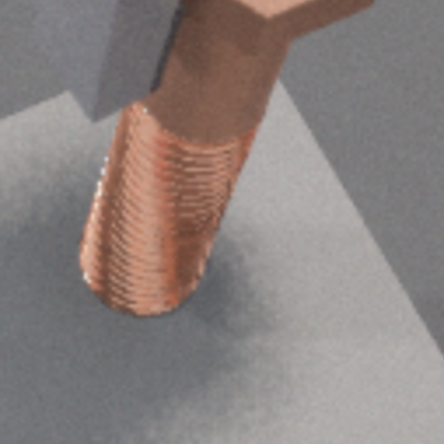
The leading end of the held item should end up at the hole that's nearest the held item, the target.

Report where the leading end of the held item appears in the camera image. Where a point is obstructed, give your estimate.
(139, 261)
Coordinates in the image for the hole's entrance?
(143, 257)
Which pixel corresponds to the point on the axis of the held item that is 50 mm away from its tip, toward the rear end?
(187, 125)
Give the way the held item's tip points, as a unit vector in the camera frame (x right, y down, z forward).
[-0.13, 0.45, 0.88]
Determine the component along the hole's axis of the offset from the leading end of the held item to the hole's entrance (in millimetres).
7.3 mm
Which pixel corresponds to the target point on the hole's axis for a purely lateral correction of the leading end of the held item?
(149, 239)
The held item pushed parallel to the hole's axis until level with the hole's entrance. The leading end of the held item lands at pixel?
(133, 279)
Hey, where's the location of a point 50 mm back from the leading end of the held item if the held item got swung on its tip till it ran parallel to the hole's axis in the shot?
(187, 125)
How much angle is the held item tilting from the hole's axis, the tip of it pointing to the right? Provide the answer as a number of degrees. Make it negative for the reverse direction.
0
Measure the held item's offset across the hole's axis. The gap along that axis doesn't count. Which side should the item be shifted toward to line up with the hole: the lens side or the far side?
the far side
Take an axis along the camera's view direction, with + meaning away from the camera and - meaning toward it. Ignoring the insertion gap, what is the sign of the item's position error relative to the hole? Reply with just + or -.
-
